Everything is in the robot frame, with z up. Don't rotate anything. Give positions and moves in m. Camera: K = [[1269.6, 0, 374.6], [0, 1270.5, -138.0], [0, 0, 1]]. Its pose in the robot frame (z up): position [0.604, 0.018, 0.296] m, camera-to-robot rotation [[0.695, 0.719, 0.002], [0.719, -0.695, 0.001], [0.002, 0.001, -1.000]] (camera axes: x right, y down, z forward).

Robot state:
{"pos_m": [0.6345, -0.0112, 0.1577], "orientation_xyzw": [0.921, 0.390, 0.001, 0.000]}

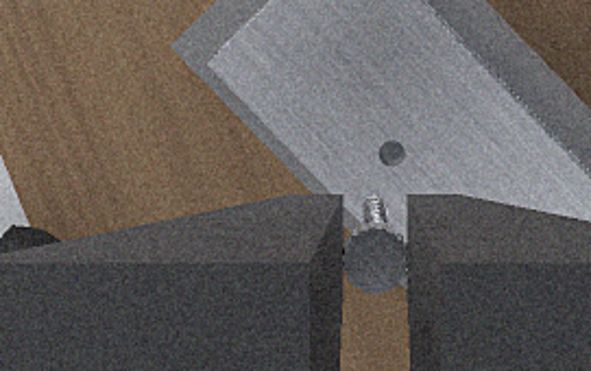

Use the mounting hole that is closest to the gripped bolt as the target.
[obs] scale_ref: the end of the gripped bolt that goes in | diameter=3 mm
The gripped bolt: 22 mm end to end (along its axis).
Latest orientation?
[0.921, 0.390, 0.001, 0.000]
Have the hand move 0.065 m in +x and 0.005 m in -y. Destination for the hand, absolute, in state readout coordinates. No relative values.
[0.6995, -0.0162, 0.1577]
